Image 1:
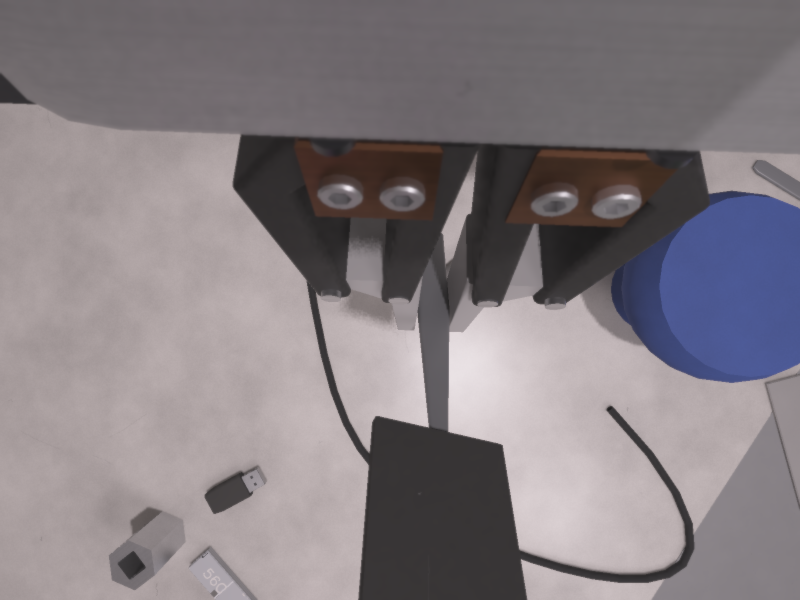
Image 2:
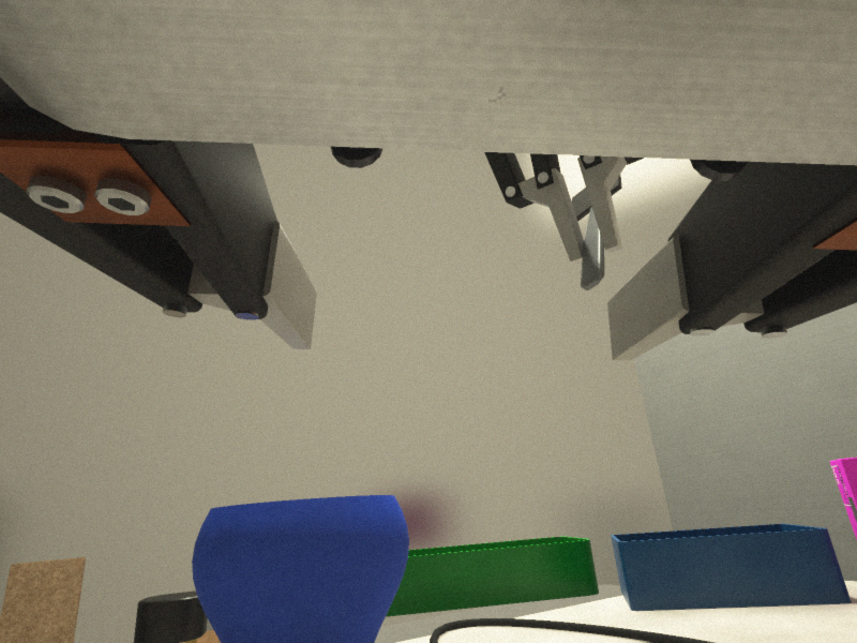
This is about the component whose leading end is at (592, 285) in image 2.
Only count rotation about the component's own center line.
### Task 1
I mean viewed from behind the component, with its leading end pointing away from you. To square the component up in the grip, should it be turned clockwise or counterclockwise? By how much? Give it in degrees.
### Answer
Counterclockwise, 18 degrees
